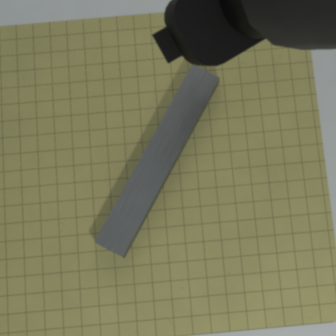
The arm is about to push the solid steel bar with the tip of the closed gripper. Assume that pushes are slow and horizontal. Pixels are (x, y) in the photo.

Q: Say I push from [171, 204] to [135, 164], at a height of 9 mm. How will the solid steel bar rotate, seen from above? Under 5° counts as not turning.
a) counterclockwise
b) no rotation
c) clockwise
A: c
